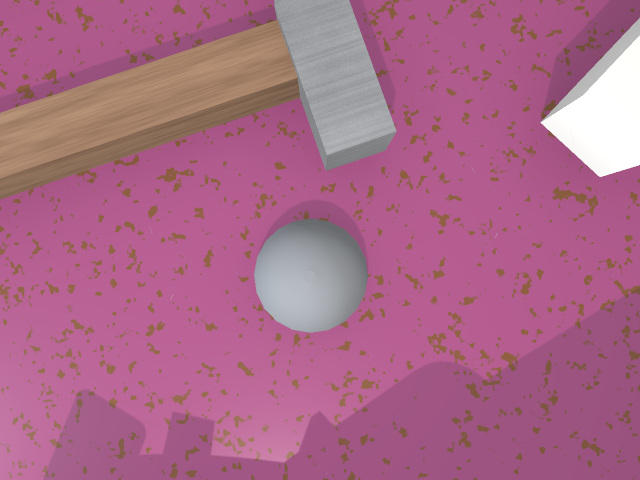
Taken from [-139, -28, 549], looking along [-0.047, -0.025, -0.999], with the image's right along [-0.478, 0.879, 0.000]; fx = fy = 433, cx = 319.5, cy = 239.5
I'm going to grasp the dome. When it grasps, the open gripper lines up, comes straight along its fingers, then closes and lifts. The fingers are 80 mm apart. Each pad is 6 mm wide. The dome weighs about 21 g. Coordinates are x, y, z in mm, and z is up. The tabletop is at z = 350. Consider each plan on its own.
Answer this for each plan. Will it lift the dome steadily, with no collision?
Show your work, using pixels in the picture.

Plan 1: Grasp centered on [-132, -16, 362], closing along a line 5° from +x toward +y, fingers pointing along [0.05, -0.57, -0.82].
Open fingertips: [300, 377] and [373, 205]
Their height above the table: 12 mm
Way in: clear.
The fingers overlap it by 8 mm from their tips.
They meet a corner or a slope.
That's too steep for friction to hold.
Answer: No.

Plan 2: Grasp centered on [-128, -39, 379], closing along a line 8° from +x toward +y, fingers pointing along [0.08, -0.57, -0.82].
Open fingertips: [245, 371] and [316, 178]
Their height above the table: 29 mm
Way in: clear.
Between the pads: nothing. They close 4 mm to the side of it.
Answer: No.
